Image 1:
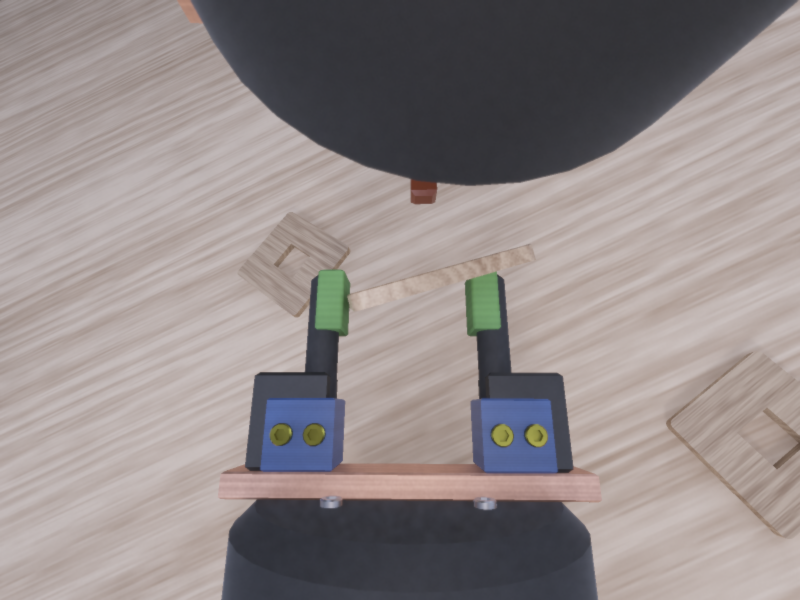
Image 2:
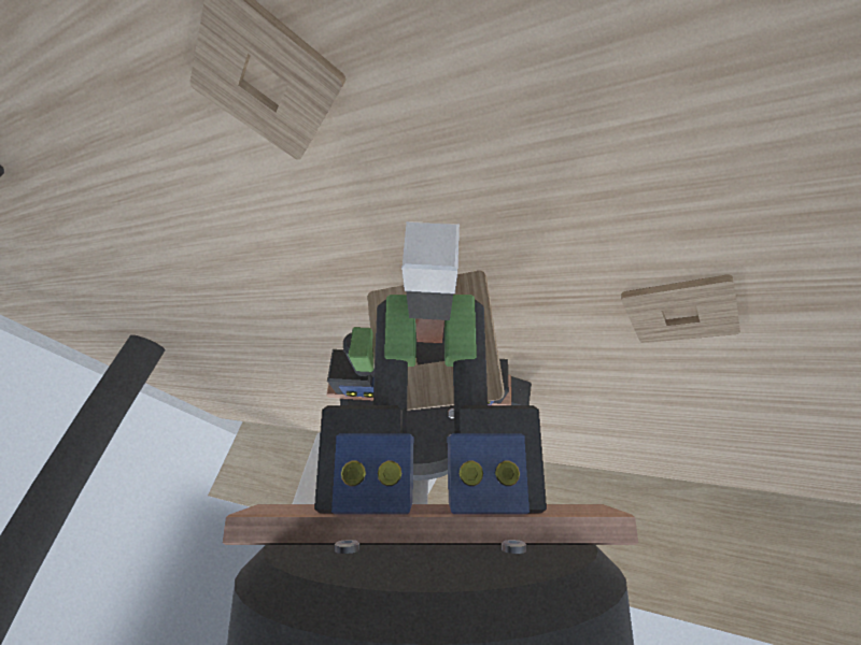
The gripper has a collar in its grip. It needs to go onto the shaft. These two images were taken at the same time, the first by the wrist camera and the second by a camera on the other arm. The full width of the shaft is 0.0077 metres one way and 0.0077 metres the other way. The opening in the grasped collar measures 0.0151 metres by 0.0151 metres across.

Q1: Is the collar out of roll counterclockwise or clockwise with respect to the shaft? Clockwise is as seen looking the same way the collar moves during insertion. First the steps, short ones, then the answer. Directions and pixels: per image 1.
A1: Across its leading end, its midline runs from (347, 295) to (495, 253)
Matched to the shaft, that would run from (347, 294) to (499, 252)
So it's rolled about 9° clockwise
Answer: clockwise
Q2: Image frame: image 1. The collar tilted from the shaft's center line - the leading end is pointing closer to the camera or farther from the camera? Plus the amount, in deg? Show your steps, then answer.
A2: If it were straight, the collar would be seen about 74° from end-on
It's seen about 90° from end-on
Its rear end leans 90 - 74 = 16° farther from the camera, so its leading end points closer to the camera
Answer: closer, 16°
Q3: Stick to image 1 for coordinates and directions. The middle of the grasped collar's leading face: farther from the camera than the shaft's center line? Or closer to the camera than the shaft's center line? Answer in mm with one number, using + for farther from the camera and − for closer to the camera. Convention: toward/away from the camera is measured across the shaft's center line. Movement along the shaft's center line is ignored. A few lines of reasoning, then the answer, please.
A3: Image 1: leading end at (423, 273), shaft at (423, 200)
Image 2: leading end at (430, 342), shaft at (430, 332)
Let g be the gap along the axis, d the offset away from image 1's camera, and s the offset to the right in image 1
s ≈ -0.2 mm
In image 1 it looks 21.0 mm out along the axis: 0.89 g + 0.46 d = 21.0
In image 2 it looks 3.7 mm out along the axis: 0.34 g - 0.94 d + 0.09 s = 3.7
Solving: g = 21.6 mm, d = 3.9 mm
Answer: 3.9
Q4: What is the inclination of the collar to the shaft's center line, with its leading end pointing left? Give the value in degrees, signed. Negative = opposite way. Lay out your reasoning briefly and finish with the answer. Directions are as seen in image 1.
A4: Leading end at (423, 273)
10 mm back along its center line: (432, 306)
If it were straight, that would be at (424, 306)
The difference has a component of 8.6 px right
At about 3.41 px/mm, that's 8.6 / 3.41 = 2.5 mm
Its rear end leans asin(2.5 / 10) = 14° that way, so its leading end points left
Answer: 14
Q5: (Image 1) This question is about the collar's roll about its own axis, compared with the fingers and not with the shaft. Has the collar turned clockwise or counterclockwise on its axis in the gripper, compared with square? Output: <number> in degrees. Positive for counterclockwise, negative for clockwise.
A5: -11
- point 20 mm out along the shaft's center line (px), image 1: (424, 264)
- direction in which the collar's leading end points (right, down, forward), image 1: [-0.27, -0.96, -0.05]
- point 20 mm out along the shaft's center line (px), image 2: (430, 351)
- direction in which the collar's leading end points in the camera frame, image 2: [-0.28, -0.11, -0.95]
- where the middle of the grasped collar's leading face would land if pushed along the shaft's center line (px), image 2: (431, 320)
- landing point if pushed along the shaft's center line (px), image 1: (422, 206)
